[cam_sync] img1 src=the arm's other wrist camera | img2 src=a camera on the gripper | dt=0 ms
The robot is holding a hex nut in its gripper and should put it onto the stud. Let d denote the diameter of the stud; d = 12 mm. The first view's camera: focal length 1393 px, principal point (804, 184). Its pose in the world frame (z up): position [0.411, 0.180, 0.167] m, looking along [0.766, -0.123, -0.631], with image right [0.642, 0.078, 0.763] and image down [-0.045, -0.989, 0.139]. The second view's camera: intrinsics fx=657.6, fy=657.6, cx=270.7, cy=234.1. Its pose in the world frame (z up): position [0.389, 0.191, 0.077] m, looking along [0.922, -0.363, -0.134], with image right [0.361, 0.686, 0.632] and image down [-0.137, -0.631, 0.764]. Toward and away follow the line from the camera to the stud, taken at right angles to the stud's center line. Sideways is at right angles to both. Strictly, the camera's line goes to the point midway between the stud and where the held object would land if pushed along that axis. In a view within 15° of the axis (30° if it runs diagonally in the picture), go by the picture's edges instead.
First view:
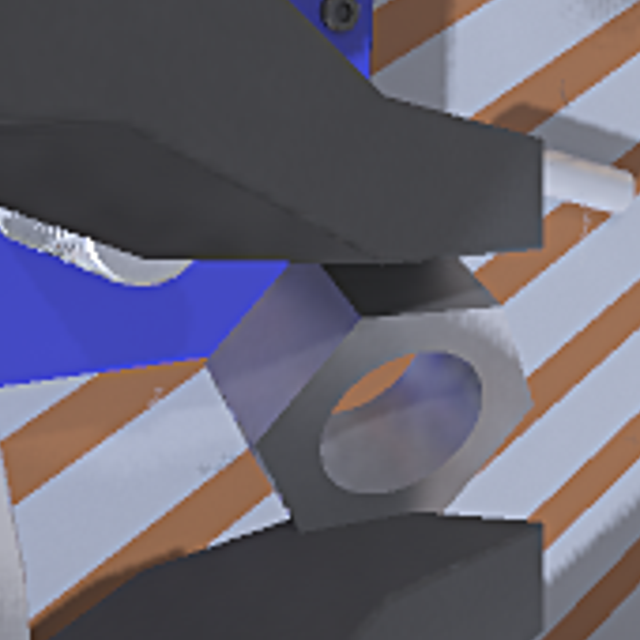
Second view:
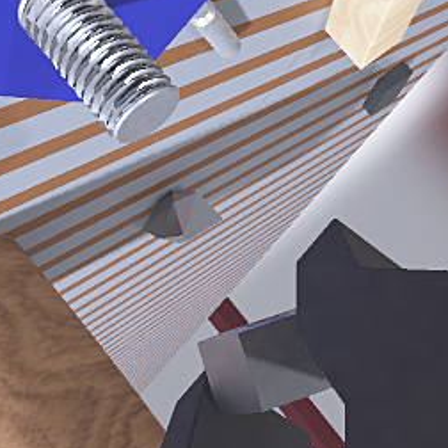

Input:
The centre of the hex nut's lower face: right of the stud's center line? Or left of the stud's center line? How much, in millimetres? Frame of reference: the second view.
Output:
left, 4.0 mm

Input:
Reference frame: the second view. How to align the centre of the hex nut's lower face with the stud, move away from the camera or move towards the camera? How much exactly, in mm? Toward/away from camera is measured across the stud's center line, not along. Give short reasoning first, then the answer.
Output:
The second view: leading end at (274, 316), stud at (148, 117)
The first view: leading end at (347, 347), stud at (151, 225)
Let g be the gap along the axis, d the offset away from the second view's camera, and s the offset to the right in the second view
s ≈ -4.0 mm
In the second view it looks 31.1 mm out along the axis: 0.93 g + 0.38 d + 0.01 s = 31.1
In the first view it looks 16.4 mm out along the axis: 0.45 g + 0.89 d + 0.04 s = 16.4
Solving: g = 32.6 mm, d = 2.1 mm
Answer: towards, 2.1 mm

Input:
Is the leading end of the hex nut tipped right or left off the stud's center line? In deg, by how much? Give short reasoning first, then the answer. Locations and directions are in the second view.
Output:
Leading end at (274, 316)
10 mm back along its center line: (297, 387)
If it were straight, that would be at (320, 374)
The difference has a component of 26.6 px left
At about 7.4 px/mm, that's 26.6 / 7.4 = 3.6 mm
Its back end leans asin(3.6 / 10) = 21° that way, so its leading end points right
Answer: right, 21°

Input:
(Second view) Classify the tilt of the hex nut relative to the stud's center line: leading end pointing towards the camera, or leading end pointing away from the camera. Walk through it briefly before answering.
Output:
If it were straight, the hex nut would be seen about 88° from end-on
It's seen about 91° from end-on
Its back end leans 91 - 88 = 3° away from the camera, so its leading end points towards the camera
Answer: towards
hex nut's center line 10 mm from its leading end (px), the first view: (403, 422)
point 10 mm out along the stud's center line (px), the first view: (204, 243)
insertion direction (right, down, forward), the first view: [-0.76, -0.14, 0.63]
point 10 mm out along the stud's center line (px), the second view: (192, 170)
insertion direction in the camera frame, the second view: [-0.63, -0.76, 0.13]
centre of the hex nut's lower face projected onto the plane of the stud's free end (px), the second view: (129, 138)
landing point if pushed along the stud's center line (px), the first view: (150, 271)

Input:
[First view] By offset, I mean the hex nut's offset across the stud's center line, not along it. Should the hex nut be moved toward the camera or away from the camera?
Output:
toward the camera

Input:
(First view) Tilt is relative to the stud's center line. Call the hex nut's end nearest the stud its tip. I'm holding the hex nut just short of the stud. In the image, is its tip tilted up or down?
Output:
Up

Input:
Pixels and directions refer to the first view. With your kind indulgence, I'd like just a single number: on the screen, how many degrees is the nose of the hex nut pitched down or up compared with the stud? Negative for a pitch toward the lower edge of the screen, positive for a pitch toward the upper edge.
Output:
+21°
